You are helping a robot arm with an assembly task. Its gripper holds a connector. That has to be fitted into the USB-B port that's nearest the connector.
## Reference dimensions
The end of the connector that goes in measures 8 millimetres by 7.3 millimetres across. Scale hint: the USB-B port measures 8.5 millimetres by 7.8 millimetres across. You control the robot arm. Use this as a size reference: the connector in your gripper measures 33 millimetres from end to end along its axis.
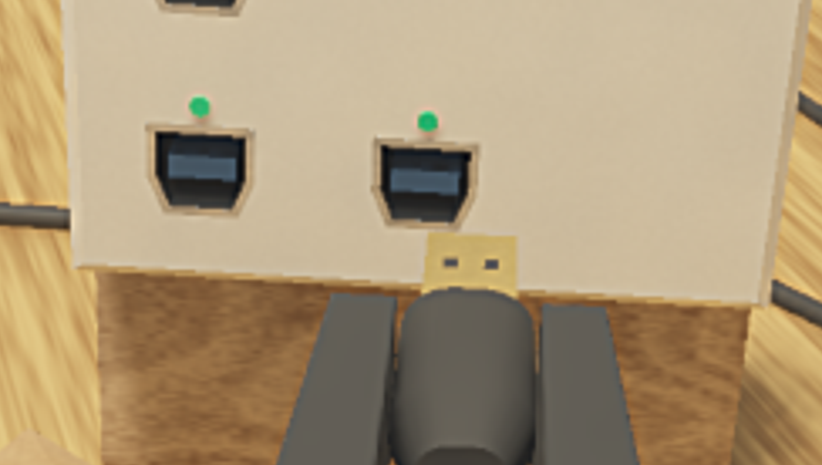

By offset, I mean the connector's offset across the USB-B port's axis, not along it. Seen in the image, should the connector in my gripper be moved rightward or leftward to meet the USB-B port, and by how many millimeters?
Leftward, 5 mm
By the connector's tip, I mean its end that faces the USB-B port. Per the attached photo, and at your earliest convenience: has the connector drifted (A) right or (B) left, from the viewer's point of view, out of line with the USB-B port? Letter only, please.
A
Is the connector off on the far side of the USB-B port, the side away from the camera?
Yes
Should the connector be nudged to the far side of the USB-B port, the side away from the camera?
No
